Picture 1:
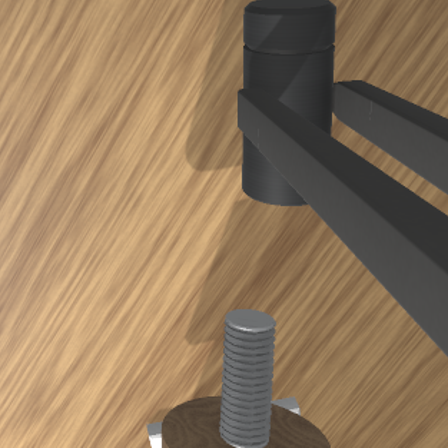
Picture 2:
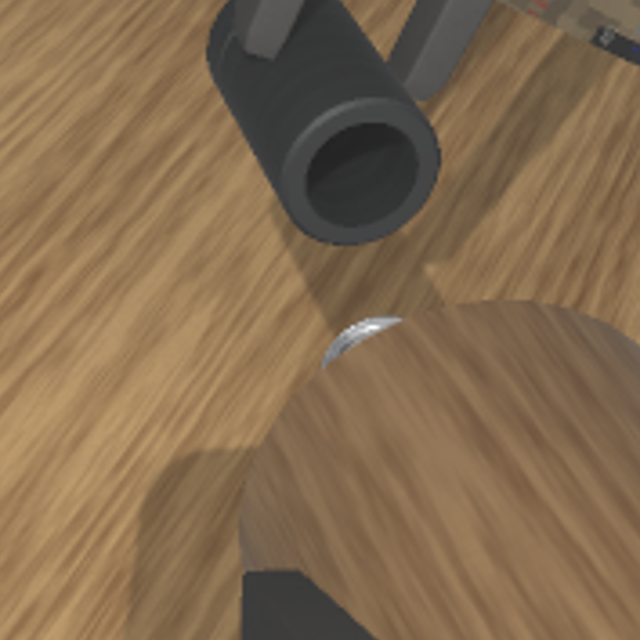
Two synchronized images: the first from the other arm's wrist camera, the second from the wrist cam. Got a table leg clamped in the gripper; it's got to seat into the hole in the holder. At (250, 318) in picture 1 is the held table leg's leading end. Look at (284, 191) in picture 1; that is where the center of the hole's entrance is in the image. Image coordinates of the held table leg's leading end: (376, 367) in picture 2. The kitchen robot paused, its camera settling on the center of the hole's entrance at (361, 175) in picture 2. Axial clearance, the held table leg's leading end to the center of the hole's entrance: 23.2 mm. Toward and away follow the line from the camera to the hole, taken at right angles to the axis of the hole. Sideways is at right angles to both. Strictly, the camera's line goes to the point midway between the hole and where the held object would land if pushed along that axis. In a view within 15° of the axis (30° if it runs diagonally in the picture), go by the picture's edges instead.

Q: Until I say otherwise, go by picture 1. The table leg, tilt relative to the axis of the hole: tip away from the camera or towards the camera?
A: Away
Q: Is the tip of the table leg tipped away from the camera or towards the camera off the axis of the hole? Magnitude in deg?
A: 5.4 deg away
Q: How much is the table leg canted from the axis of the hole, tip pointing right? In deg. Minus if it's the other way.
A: 1.8
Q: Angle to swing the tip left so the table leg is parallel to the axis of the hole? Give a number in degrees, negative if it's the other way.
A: 1.8
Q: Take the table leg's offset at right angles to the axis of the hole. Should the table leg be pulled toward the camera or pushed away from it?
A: pulled
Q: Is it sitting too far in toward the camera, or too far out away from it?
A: Too far out away from it
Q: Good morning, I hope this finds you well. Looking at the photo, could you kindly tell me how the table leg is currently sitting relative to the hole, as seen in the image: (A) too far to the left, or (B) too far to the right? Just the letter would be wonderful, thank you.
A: A
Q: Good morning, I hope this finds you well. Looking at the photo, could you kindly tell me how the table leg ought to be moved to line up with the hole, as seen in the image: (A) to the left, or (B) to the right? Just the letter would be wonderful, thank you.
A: B
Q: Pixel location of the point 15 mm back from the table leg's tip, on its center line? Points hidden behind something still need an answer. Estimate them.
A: (245, 403)
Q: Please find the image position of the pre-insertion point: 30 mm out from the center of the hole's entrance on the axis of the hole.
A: (280, 370)
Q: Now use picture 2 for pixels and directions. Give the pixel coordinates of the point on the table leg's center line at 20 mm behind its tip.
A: (458, 500)
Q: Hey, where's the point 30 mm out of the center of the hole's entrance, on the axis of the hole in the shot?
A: (483, 368)
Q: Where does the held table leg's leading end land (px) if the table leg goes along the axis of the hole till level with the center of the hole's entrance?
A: (295, 220)
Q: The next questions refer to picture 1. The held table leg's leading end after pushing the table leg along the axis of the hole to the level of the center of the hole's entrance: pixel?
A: (251, 182)
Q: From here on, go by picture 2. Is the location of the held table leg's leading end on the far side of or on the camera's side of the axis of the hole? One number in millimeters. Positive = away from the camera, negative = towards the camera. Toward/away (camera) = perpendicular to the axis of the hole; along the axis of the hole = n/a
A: 0
